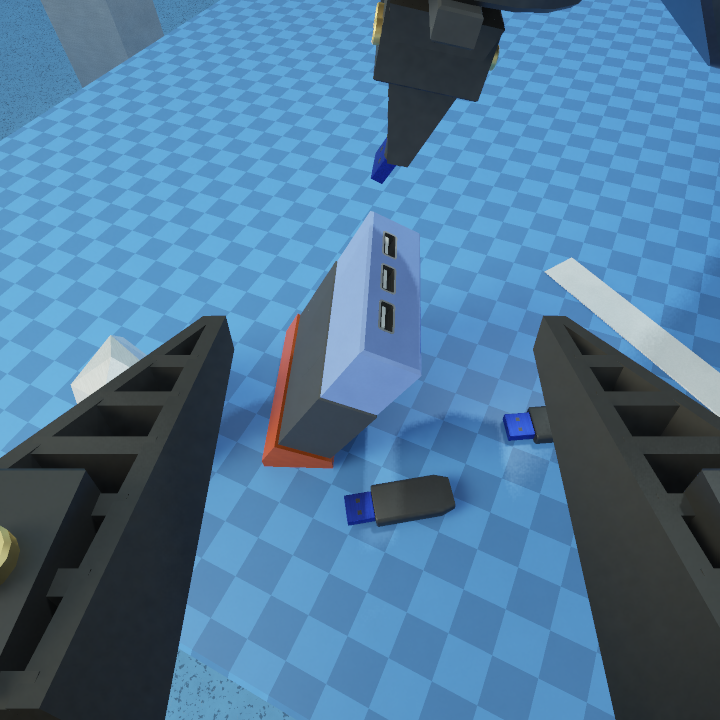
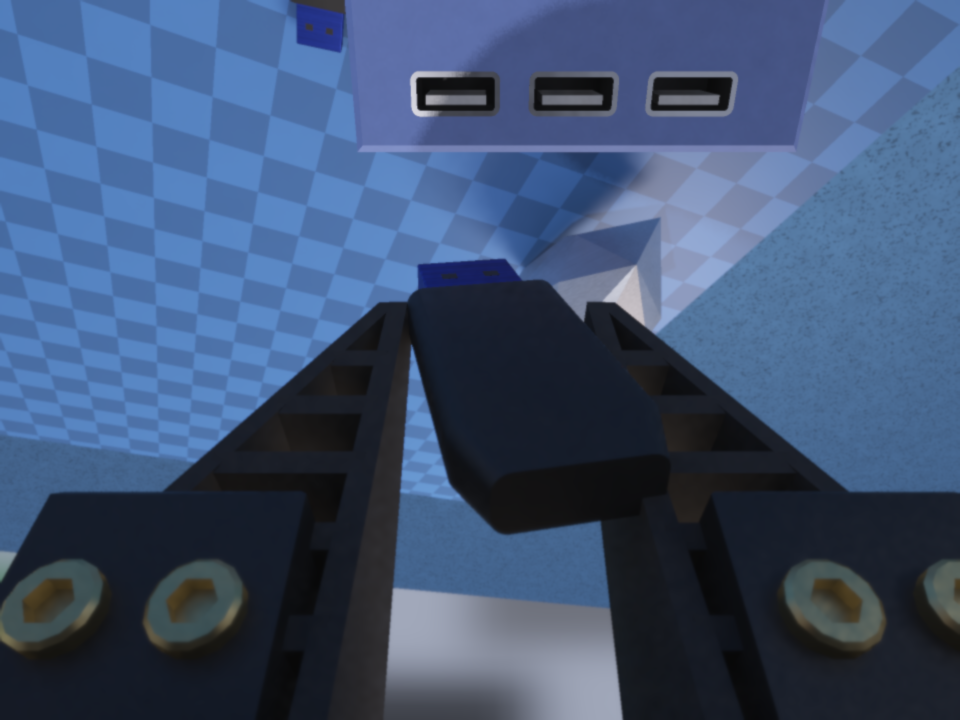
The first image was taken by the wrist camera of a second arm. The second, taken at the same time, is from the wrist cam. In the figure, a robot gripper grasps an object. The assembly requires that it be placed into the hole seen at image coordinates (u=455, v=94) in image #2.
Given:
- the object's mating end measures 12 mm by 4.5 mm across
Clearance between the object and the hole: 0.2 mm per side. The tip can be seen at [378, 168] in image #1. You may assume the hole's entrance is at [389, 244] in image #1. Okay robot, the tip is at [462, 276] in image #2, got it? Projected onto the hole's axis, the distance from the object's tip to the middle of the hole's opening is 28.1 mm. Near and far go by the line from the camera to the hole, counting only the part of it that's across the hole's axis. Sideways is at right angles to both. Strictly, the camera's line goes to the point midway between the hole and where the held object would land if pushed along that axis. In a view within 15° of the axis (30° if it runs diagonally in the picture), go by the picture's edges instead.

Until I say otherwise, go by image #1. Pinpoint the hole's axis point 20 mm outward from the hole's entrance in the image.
[417, 208]

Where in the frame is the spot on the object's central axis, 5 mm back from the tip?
[385, 159]

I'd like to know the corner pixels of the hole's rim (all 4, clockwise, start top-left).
[384, 231], [395, 236], [394, 258], [383, 253]

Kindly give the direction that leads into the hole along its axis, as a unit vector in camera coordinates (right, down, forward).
[-0.47, 0.50, 0.73]

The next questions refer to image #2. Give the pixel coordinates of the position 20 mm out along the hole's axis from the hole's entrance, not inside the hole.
[450, 107]

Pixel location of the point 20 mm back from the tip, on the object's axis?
[496, 339]

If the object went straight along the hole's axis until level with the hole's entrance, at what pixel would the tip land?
[466, 221]

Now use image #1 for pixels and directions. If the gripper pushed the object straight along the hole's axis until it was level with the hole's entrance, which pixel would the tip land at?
[342, 226]

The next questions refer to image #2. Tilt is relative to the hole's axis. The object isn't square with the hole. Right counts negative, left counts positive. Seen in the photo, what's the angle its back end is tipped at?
-12°

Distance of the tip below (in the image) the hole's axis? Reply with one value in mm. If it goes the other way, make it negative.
+20.4

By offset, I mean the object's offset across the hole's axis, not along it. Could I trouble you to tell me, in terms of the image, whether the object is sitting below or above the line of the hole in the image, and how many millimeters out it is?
Below, 20.4 mm

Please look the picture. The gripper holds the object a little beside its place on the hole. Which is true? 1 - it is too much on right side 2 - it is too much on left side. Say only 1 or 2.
1

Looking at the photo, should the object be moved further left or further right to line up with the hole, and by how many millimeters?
Further left, 1.5 mm

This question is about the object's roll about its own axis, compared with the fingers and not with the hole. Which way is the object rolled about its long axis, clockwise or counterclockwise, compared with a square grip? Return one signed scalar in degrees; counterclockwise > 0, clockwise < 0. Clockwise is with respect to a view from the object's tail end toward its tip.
0
